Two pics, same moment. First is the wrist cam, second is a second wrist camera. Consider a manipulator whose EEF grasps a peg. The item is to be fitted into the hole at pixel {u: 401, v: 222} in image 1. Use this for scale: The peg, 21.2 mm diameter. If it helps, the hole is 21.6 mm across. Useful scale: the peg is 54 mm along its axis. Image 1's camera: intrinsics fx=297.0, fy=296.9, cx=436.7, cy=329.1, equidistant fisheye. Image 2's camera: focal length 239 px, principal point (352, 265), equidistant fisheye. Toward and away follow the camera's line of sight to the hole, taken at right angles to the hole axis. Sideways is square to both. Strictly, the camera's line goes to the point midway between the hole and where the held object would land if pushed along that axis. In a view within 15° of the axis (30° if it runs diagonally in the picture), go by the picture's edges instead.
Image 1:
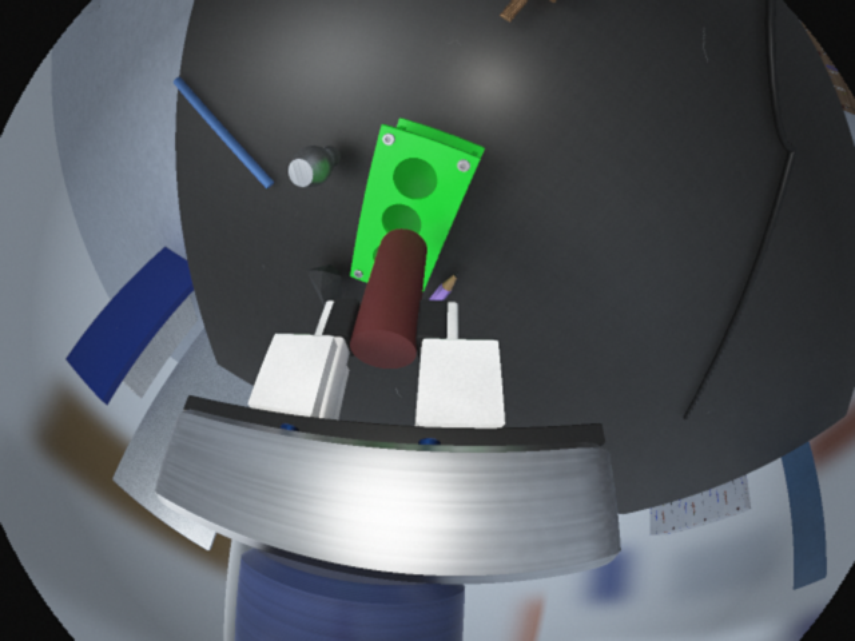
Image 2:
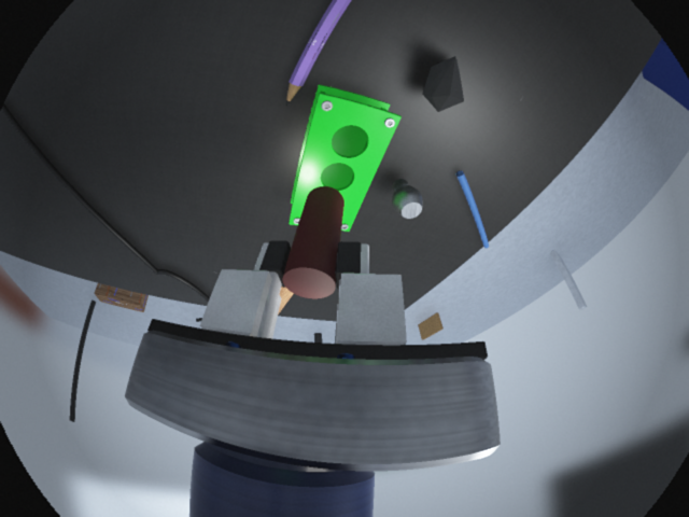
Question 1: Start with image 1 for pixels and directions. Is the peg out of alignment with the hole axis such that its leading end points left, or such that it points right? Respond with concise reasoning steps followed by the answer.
Leading end at (403, 249)
50 mm back along its center line: (384, 339)
If it were straight, that would be at (357, 330)
The difference has a component of 28.1 px right
At about 3.07 px/mm, that's 28.1 / 3.07 = 9.2 mm
Its tail end leans asin(9.2 / 50) = 11° that way, so its leading end points left
Answer: Left
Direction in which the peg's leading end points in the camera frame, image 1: [0.04, -0.77, 0.63]
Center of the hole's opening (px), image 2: (337, 177)
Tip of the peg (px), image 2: (325, 202)
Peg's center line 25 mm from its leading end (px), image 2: (318, 233)
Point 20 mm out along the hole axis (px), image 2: (340, 196)
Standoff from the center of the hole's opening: 24.3 mm
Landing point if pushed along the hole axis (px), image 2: (323, 178)
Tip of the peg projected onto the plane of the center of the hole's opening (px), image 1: (418, 224)
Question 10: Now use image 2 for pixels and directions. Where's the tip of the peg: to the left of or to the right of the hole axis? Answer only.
Left
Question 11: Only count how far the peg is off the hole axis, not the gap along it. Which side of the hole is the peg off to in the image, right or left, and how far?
Left, 9.0 mm
